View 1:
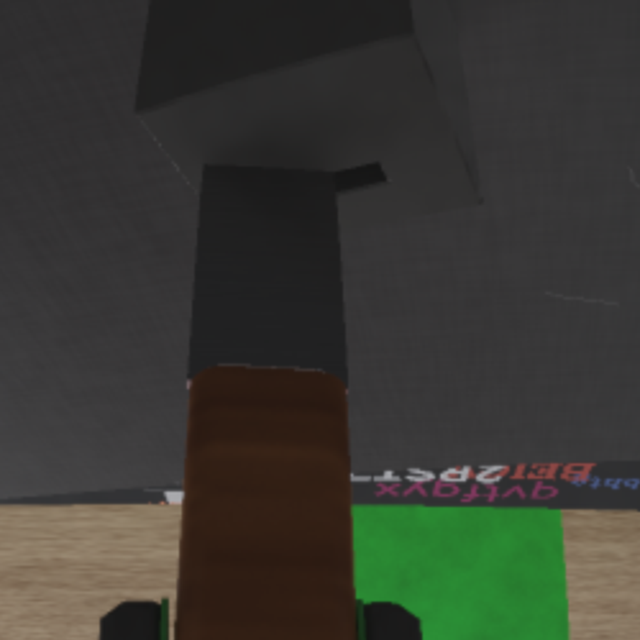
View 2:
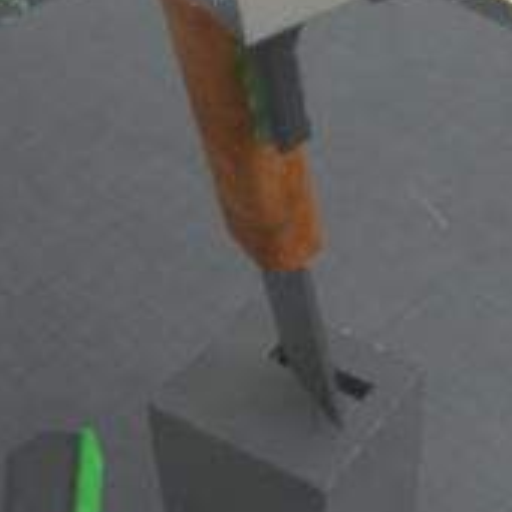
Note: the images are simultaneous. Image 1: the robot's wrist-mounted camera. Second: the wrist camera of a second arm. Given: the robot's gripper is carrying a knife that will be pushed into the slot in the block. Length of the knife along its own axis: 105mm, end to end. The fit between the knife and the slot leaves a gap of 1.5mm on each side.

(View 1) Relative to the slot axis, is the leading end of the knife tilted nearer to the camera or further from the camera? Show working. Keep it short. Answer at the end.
Leading end at [268, 169]
50 mm back along its center line: [267, 418]
If it were straight, that would be at [260, 452]
The difference has a component of 29.6 px nearer to the camera
At about 3.68 px/mm, that's 29.6 / 3.68 = 8.0 mm
Its back end leans asin(8.0 / 50) = 9° that way, so its leading end points further from the camera
So: further
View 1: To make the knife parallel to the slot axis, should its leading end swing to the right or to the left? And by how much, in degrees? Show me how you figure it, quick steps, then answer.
Leading end at [268, 169]
50 mm back along its center line: [267, 418]
If it were straight, that would be at [260, 452]
The difference has a component of 7.9 px to the right
At about 7.87 px/mm, that's 7.9 / 7.87 = 1.0 mm
Its back end leans asin(1.0 / 50) = 1° that way, so its leading end points to the left
So: right, 1°
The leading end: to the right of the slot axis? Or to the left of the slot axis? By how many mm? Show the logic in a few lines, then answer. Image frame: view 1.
Leading end at [268, 169], slot at [313, 189]
Gap along the axis ≈ 0.6 mm
Pushed straight in, it lands at [268, 166]
Its miss has a component of 45.1 px to the left
Scale that way ≈ 6.37 px/mm
Offset = 45.1 / 6.37 = 7.1 mm
So: left, 7.1 mm
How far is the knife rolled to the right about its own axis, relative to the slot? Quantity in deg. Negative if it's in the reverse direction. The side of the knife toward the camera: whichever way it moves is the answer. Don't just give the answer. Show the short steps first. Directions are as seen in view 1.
Across its leading end, its midline runs from [203, 166] to [332, 173]
Matched to the slot, that would run from [209, 188] to [329, 150]
So it's rolled about 27° to the right
So: 27
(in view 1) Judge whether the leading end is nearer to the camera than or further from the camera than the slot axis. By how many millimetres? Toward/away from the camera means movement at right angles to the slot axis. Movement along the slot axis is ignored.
nearer, 5.2 mm
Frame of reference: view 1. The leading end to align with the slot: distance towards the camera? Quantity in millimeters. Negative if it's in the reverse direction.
-5.2
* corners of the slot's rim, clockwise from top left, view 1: [240, 197], [378, 163], [388, 182], [252, 214]
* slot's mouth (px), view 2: [318, 370]
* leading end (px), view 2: [317, 399]
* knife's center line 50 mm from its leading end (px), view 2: [271, 221]
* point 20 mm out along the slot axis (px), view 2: [317, 298]
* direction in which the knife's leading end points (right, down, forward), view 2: [0.15, 0.58, 0.80]
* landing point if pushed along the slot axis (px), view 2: [317, 401]
